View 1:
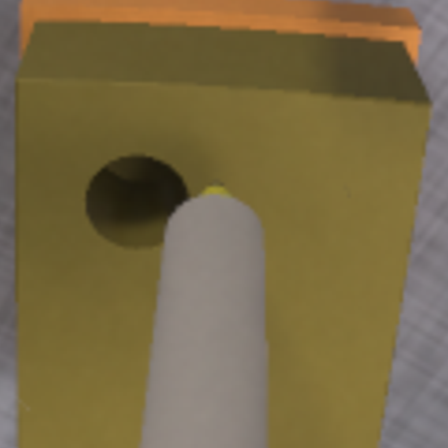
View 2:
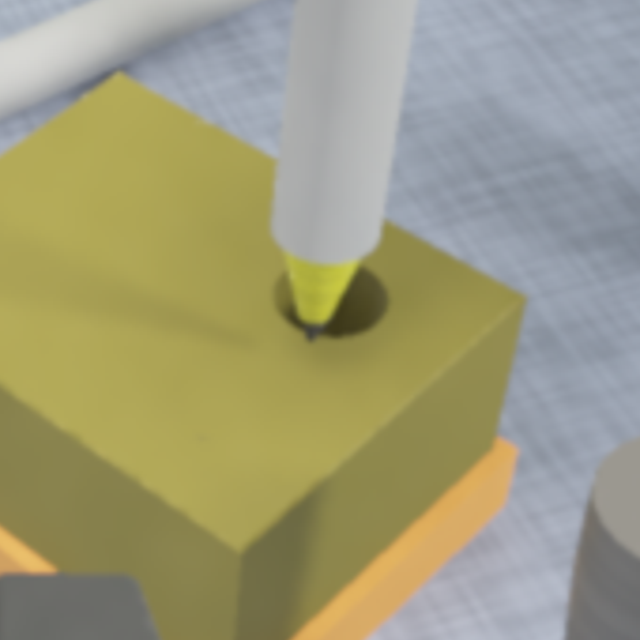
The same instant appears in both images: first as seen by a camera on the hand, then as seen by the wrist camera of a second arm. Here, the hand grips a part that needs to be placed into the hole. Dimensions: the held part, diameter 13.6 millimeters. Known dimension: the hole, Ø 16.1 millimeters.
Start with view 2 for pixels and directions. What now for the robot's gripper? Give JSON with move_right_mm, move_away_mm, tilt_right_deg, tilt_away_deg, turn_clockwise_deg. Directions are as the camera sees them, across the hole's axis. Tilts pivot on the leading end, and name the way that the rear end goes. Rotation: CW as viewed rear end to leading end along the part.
{"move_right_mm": 2.0, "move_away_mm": 12.8, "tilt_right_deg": -1, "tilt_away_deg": -2, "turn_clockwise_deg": 0}
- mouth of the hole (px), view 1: (137, 202)
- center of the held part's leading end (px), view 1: (216, 185)
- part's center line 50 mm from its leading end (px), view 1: (209, 346)
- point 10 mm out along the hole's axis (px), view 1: (135, 229)
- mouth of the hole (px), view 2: (330, 297)
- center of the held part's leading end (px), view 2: (310, 338)
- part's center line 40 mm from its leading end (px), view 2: (342, 95)
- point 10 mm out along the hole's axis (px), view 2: (336, 244)
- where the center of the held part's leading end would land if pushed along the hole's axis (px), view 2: (308, 360)
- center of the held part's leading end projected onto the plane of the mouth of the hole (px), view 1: (216, 174)
